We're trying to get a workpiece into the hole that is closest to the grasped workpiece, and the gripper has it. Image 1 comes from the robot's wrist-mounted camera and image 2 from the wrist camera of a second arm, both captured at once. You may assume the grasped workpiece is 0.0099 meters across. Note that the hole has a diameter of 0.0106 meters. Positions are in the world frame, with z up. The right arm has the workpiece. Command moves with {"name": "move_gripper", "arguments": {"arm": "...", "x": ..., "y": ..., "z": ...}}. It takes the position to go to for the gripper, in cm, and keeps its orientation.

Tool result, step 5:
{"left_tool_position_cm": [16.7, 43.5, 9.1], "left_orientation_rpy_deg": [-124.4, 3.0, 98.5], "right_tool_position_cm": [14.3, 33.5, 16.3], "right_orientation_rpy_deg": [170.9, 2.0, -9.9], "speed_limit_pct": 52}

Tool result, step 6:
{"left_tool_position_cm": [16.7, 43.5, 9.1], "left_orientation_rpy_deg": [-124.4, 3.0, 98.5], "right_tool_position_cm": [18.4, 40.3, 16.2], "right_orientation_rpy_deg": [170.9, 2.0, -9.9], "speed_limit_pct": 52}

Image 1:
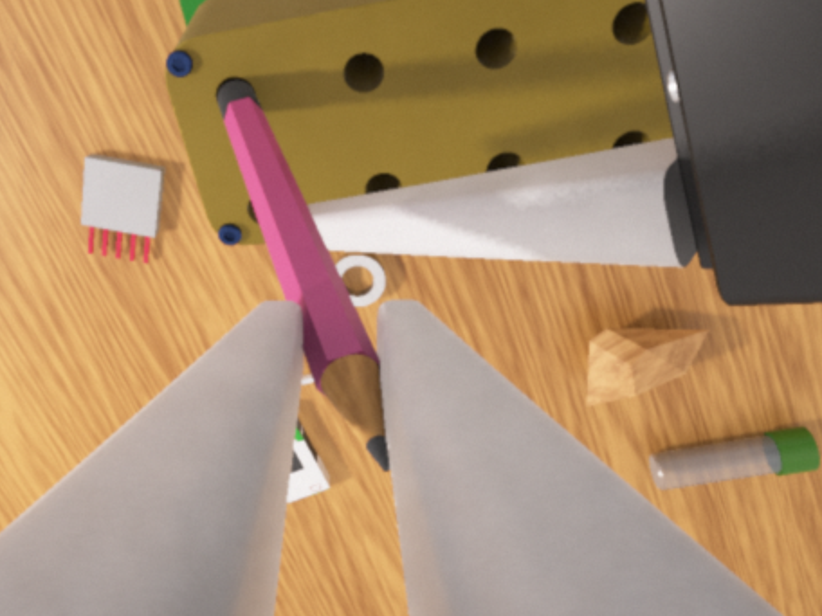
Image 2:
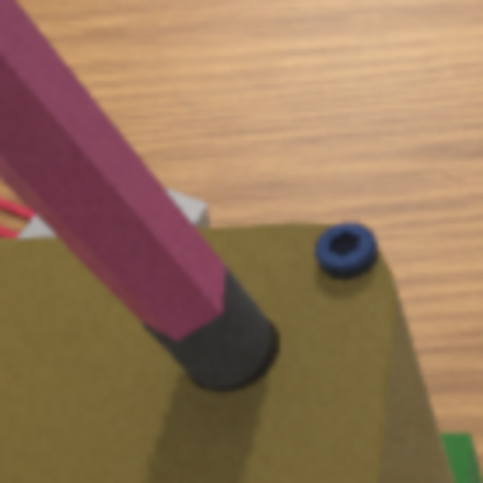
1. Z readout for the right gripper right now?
16.2 cm

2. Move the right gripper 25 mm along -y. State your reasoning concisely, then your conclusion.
Now at [18.4, 40.3, 16.2]
Move by [0.0, -2.5, 0.0]
x: 18.4 + 0.0 = 18.4
y: 40.3 - 2.5 = 37.8
z: 16.2 + 0.0 = 16.2
=> {"name": "move_gripper", "arguments": {"arm": "right", "x": 18.4, "y": 37.8, "z": 16.2}}
